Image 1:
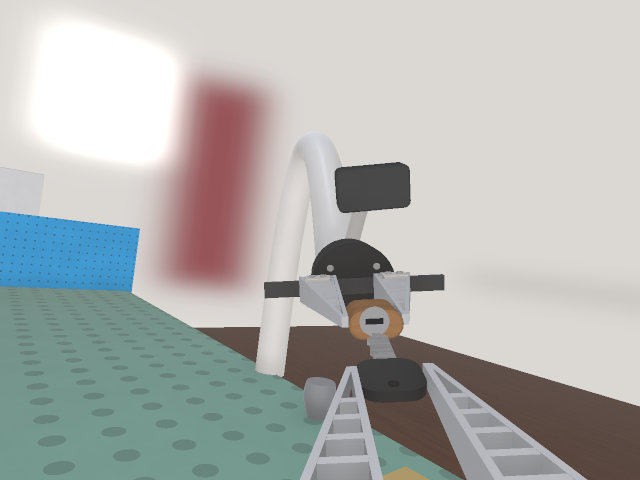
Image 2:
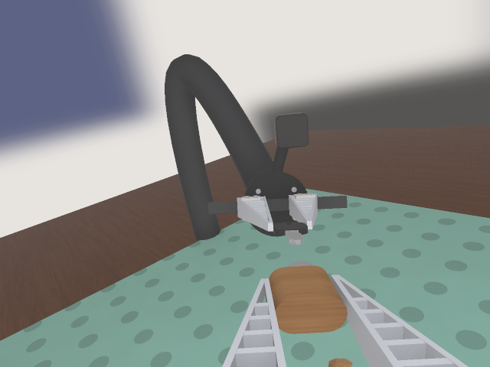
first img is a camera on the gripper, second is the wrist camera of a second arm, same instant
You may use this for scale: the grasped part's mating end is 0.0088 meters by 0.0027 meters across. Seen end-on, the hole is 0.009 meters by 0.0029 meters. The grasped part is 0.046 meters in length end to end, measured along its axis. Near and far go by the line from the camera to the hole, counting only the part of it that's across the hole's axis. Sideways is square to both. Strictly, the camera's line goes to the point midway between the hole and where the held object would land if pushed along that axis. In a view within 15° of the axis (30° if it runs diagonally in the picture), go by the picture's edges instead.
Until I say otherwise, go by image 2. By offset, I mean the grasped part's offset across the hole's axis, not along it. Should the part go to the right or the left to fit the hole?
It should go to the left.
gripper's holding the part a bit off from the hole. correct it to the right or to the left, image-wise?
to the left
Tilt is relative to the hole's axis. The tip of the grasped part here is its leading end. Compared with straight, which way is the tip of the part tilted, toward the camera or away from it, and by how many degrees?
Toward the camera, 6.4°
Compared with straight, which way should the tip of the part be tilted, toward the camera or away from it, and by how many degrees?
Away from the camera, 6.4°
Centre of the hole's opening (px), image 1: (374, 321)
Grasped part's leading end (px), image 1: (375, 336)
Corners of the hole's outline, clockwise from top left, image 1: (365, 318), (383, 318), (383, 323), (365, 324)
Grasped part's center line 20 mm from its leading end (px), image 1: (383, 358)
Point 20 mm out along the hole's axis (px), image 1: (381, 333)
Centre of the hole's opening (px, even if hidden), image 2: (300, 275)
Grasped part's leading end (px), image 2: (298, 242)
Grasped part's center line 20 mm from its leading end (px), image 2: (293, 233)
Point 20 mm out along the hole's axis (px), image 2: (293, 257)
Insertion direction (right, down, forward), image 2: [0.01, 0.19, -0.98]
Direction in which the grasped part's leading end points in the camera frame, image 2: [-0.01, 0.08, -1.00]
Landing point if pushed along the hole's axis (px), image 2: (310, 269)
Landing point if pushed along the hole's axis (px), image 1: (364, 316)
